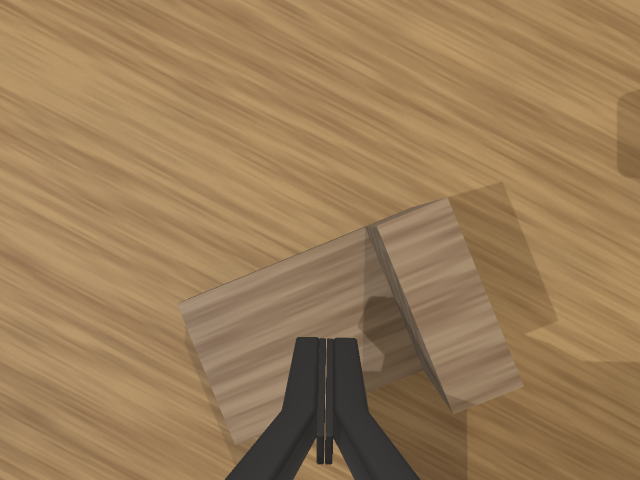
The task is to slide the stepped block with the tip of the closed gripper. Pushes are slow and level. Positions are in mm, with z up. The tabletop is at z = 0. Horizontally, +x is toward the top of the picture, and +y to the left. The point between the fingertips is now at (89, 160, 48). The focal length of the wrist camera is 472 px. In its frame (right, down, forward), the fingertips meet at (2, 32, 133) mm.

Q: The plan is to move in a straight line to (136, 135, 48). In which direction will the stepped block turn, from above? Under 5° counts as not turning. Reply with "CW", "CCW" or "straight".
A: CW

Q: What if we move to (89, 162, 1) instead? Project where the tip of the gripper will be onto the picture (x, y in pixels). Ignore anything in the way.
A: (320, 320)

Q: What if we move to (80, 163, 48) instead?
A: (317, 384)

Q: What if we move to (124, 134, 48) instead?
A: (420, 228)
